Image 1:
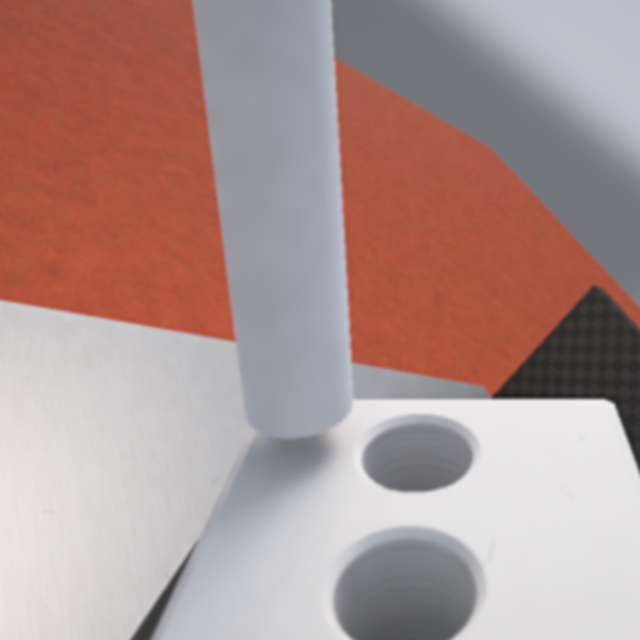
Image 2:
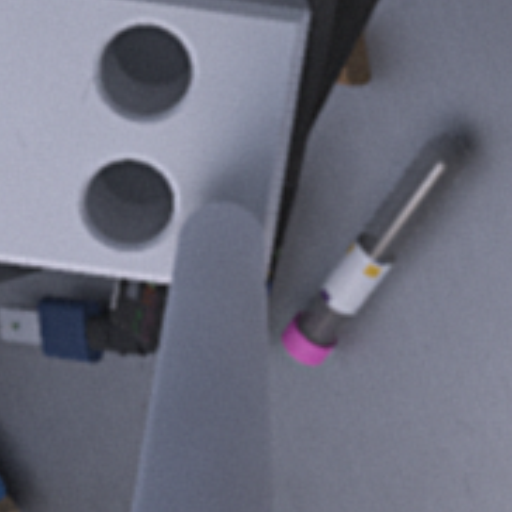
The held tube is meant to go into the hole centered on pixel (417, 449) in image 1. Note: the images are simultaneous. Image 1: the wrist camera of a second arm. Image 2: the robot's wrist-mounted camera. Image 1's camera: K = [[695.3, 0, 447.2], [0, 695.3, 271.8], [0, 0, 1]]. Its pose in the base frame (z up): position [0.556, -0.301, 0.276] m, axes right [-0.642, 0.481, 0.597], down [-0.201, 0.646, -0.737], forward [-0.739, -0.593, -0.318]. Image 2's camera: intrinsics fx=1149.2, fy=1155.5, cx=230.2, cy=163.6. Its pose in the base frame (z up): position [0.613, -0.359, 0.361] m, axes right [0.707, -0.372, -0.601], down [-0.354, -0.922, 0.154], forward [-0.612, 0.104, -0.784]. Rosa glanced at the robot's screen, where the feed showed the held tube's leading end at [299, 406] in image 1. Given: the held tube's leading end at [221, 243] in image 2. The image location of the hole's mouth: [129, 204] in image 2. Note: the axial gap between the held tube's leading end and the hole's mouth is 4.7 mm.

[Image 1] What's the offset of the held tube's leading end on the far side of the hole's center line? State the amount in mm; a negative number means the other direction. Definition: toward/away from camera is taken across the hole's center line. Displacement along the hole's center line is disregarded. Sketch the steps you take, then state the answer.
Image 1: leading end at [299, 406], hole at [417, 449]
Image 2: leading end at [221, 243], hole at [129, 204]
Let g be the gap along the axis, d the offset away from image 1's camera, and s the offset to the right in image 1
s ≈ -14.4 mm
In image 1 it looks 6.1 mm out along the axis: 0.8 g + 0.6 d + 0.06 s = 6.1
In image 2 it looks 2.3 mm out along the axis: 0.34 g + 0.9 d + 0.28 s = 2.3
Solving: g = 4.8 mm, d = 5.2 mm
Answer: 5.2

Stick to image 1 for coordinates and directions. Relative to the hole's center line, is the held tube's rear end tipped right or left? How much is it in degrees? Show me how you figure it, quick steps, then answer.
Leading end at [299, 406]
30 mm back along its center line: [279, 178]
If it were straight, that would be at [275, 179]
The difference has a component of 4.0 px right
At about 9.14 px/mm, that's 4.0 / 9.14 = 0.4 mm
Its rear end leans asin(0.4 / 30) = 1° that way, so its leading end points left
Answer: 1 degree right

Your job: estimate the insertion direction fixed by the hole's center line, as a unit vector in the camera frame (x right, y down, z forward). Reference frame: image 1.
[0.01, 0.92, 0.39]

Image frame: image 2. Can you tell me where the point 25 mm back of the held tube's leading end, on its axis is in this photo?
[216, 311]

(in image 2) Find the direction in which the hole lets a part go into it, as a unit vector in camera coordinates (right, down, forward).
[0.00, -0.30, 0.95]

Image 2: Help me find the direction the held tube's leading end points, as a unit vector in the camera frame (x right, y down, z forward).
[0.02, -0.30, 0.95]

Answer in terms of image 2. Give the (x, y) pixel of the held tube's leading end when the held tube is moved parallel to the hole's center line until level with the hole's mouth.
[221, 232]

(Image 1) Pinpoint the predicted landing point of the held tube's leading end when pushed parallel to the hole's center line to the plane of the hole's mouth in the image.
[303, 437]

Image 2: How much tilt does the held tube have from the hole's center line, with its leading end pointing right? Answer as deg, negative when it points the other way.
1
